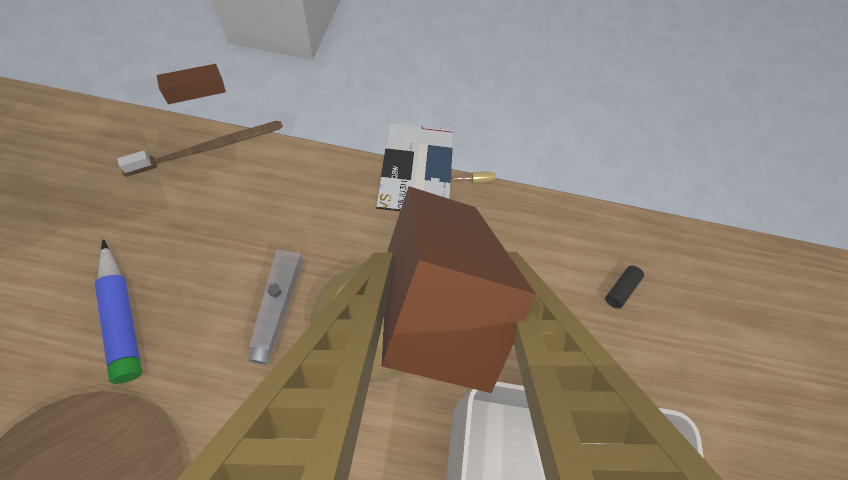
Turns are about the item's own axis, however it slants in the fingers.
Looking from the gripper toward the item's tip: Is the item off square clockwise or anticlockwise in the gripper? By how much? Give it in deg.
clockwise, 20°
